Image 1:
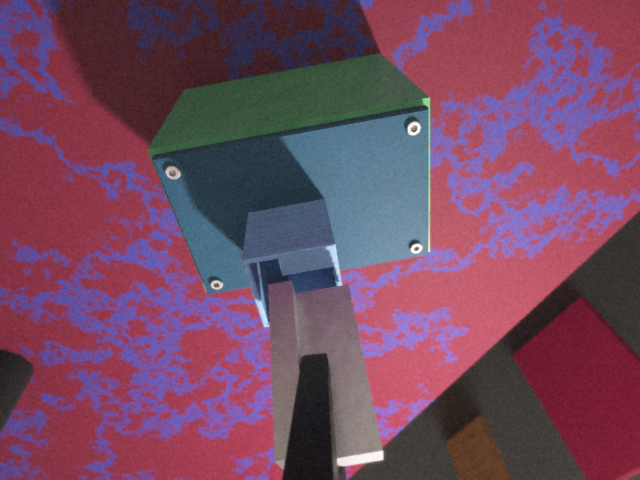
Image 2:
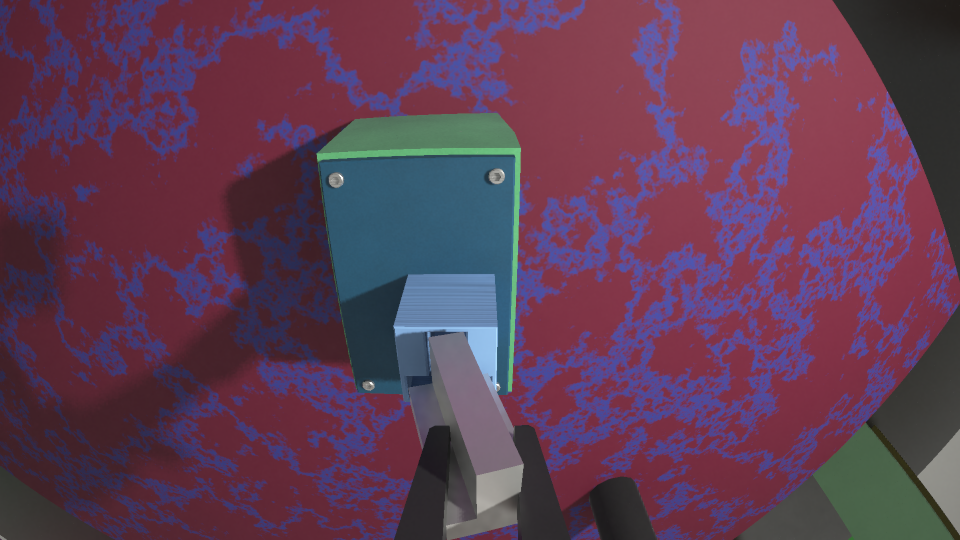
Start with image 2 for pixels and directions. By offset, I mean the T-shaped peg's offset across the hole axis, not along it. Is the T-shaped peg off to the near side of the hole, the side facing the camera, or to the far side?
near
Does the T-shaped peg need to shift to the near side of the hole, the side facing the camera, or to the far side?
far
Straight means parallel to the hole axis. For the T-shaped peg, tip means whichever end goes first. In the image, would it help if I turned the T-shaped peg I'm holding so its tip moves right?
Yes
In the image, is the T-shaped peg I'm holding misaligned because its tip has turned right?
No
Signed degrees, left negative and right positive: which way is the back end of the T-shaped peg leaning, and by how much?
+16°
